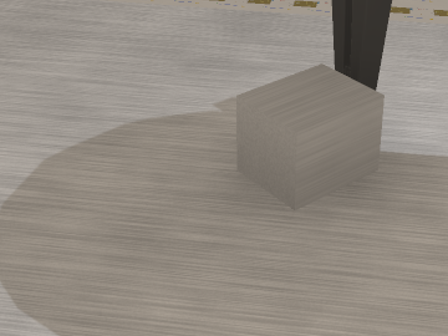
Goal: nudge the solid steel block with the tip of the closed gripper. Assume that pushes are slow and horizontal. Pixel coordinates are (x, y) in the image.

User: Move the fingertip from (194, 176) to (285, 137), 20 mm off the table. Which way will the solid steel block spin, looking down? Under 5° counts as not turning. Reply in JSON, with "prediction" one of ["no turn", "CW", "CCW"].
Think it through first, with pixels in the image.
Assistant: In the image, it goes mostly right.
The center of mass is at (309, 133). Projected to the push's height, it's at (309, 127).
The push's line passes through the center of mass.
Pushing right, through the center of mass, slides it with almost no turn.
Answer: {"prediction": "no turn"}
